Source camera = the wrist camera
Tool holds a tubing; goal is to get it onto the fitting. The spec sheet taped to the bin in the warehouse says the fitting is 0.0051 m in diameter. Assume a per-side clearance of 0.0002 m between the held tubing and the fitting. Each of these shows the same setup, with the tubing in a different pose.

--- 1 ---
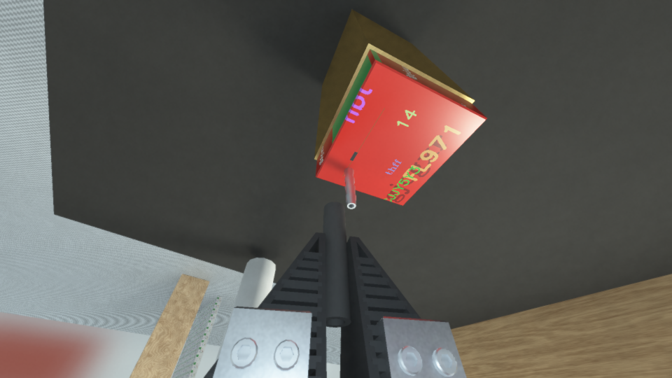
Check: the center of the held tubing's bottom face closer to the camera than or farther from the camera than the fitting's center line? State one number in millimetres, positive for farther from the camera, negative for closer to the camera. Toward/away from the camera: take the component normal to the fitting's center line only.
-1.9

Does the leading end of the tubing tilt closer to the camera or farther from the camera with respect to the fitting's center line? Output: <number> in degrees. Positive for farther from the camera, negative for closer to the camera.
+1
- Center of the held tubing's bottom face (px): (334, 208)
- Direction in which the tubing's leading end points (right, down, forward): [-0.01, -0.67, 0.74]

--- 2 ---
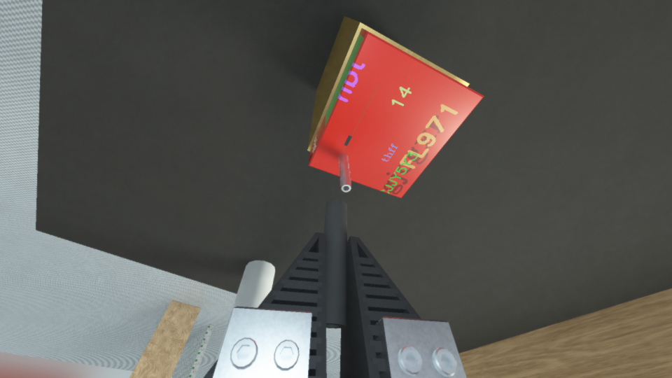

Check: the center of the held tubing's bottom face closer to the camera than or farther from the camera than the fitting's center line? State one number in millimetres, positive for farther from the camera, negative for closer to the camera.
+6.5

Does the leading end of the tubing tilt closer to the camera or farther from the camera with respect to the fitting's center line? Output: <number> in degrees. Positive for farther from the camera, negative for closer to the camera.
-12
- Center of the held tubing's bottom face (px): (336, 205)
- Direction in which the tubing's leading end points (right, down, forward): [0.04, -0.77, 0.63]

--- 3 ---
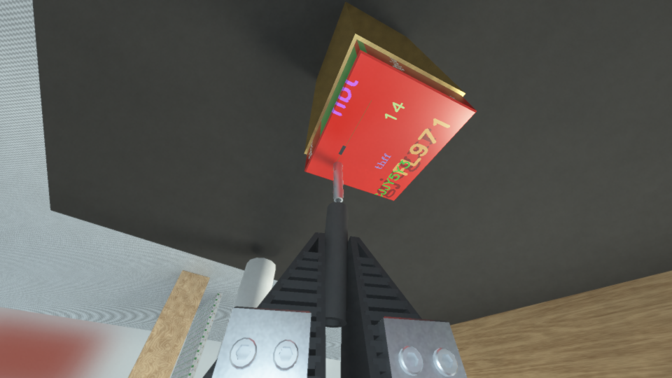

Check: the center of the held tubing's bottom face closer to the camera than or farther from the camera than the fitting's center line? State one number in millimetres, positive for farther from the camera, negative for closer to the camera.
+1.2

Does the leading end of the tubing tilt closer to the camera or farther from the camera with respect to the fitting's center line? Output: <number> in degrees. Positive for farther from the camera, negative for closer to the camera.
+2
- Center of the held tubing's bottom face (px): (337, 208)
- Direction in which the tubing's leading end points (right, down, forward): [0.05, -0.68, 0.74]

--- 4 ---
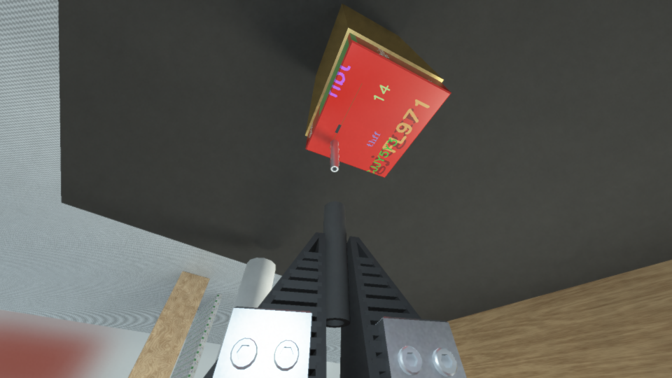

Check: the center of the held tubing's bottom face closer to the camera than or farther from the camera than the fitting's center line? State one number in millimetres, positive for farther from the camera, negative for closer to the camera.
0.0

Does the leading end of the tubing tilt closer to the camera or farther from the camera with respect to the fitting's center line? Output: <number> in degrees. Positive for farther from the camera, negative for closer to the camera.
0
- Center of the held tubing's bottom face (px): (334, 207)
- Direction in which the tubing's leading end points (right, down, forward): [0.00, -0.69, 0.73]

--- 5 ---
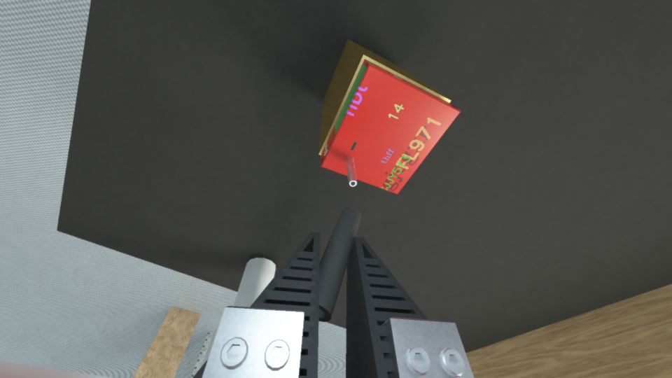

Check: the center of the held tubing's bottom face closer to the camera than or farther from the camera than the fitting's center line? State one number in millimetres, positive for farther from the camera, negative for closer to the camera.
-0.9

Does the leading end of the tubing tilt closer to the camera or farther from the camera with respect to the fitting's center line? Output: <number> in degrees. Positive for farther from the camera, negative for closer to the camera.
+6
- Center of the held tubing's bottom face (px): (351, 214)
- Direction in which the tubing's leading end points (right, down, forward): [0.29, -0.53, 0.80]

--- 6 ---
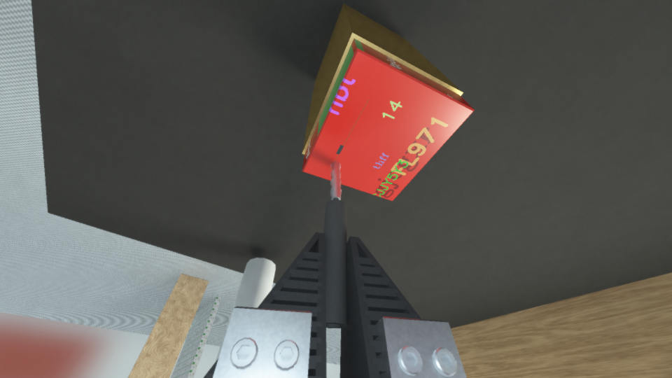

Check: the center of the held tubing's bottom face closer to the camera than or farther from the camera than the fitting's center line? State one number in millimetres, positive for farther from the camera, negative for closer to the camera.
0.0

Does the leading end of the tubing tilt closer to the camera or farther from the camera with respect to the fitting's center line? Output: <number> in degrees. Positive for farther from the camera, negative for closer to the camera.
-6
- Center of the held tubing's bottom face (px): (336, 205)
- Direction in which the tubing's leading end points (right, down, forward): [0.03, -0.76, 0.65]

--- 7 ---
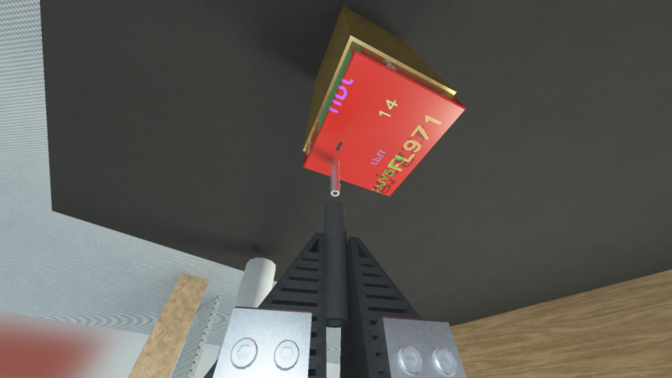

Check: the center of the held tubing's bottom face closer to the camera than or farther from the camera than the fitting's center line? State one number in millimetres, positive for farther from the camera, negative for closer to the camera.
-0.1

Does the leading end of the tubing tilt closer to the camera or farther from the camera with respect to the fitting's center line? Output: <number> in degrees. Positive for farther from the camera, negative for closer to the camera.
0
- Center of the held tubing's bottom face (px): (335, 208)
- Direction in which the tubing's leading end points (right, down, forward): [0.01, -0.69, 0.73]

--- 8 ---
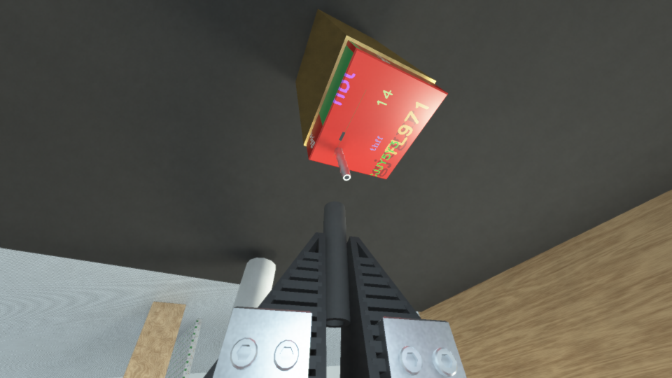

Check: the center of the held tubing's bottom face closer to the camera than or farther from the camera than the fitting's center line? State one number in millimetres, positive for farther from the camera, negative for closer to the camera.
-4.1
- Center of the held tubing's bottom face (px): (334, 207)
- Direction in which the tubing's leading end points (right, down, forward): [0.00, -0.69, 0.73]
